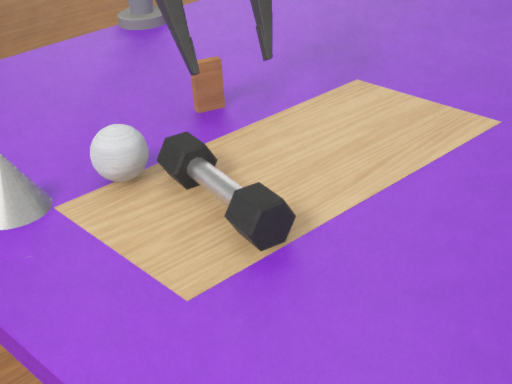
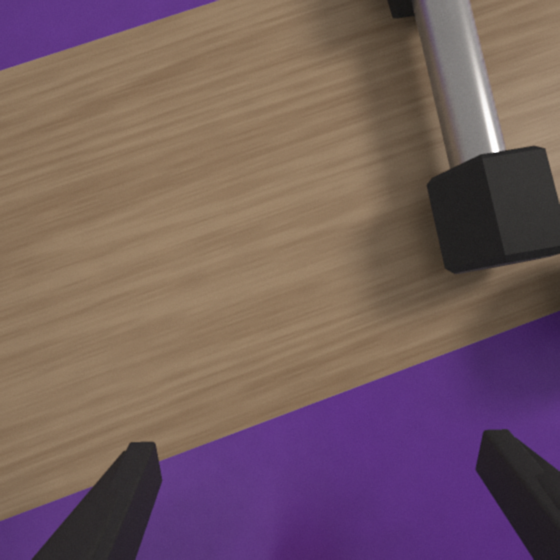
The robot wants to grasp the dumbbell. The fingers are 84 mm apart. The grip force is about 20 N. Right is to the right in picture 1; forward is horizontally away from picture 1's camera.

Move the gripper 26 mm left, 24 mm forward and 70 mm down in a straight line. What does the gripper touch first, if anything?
Nothing
